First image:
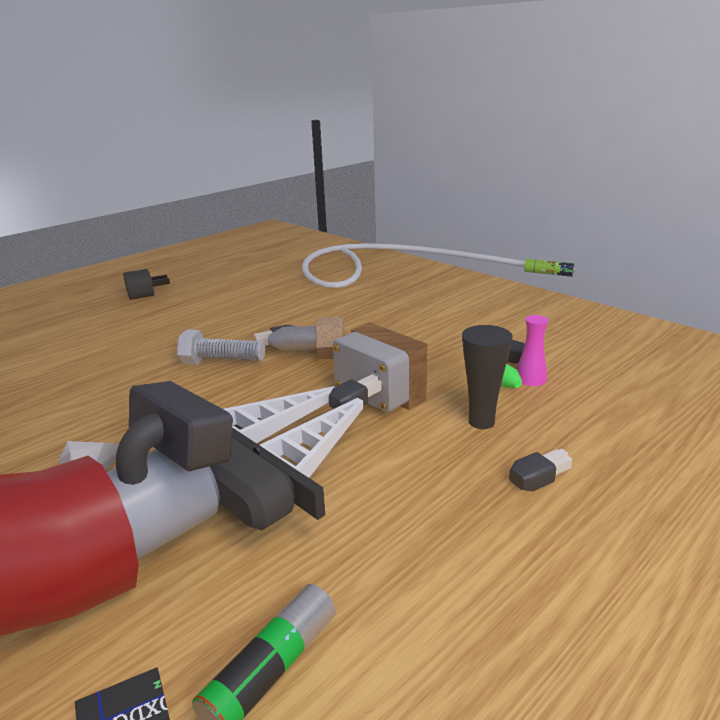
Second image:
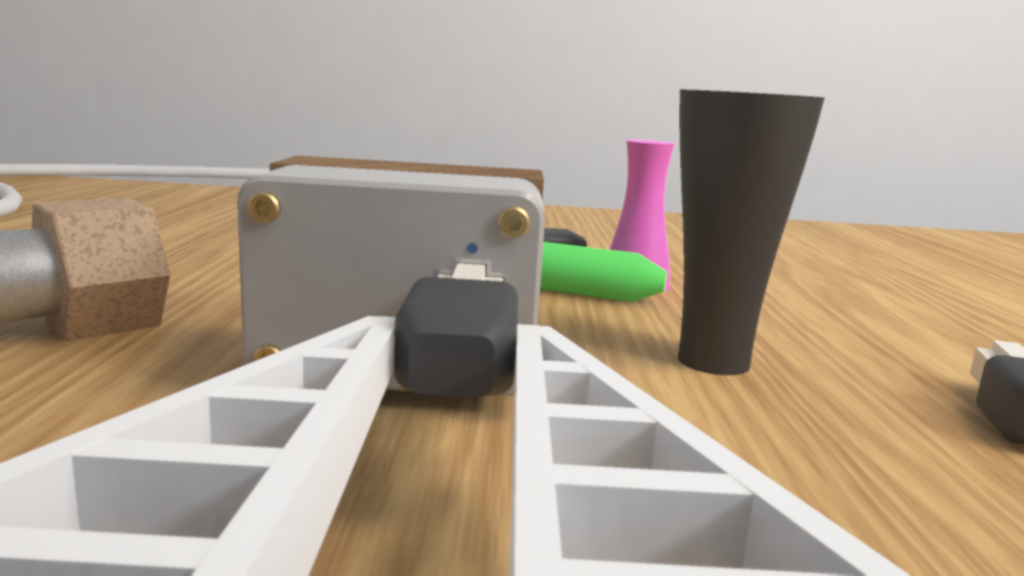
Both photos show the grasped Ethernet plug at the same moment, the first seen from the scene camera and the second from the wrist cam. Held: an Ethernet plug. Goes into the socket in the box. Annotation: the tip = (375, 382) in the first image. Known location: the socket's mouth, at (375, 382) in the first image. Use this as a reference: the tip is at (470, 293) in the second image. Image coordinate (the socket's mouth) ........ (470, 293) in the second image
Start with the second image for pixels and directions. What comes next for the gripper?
It's lined up and straight, so push it straight in.

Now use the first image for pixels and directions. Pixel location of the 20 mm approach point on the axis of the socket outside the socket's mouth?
(354, 394)

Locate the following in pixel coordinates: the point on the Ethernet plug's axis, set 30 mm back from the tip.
(342, 399)

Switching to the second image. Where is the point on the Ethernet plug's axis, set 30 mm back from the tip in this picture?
(455, 348)

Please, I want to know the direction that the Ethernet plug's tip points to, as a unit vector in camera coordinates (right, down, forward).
[0.01, -0.26, 0.97]

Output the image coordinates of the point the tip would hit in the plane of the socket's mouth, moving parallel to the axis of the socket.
(470, 292)

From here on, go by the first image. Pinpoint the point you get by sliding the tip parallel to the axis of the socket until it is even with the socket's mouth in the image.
(375, 382)

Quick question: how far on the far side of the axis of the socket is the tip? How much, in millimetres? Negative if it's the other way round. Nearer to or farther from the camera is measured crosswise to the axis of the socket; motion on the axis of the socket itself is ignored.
0
